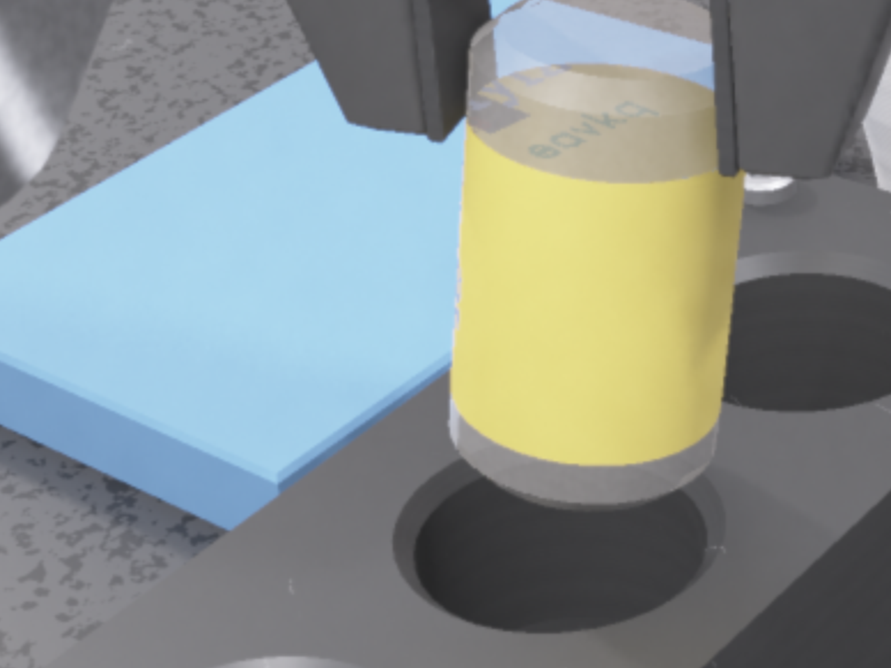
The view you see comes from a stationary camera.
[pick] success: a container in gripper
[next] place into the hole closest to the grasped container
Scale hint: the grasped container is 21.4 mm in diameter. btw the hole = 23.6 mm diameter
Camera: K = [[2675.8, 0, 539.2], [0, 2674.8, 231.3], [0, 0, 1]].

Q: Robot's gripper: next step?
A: Swing the container's back end 8 degrees left and 2 degrees towards the camera, pivoting on its leading end. Move the container 2.3 mm left and 4.8 mm towards the camera. Then guide it straight in.
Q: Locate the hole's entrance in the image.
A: (558, 527)
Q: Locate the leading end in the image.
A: (580, 451)
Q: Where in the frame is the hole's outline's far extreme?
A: (551, 444)
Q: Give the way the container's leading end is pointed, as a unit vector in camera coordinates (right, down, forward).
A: [-0.06, 0.89, 0.46]
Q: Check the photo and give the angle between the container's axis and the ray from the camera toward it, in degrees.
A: 58 degrees
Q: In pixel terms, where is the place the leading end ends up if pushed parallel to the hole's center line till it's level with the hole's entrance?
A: (584, 490)
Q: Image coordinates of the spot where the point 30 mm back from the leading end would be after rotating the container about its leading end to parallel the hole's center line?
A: (552, 122)
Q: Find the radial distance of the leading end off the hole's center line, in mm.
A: 5.3 mm
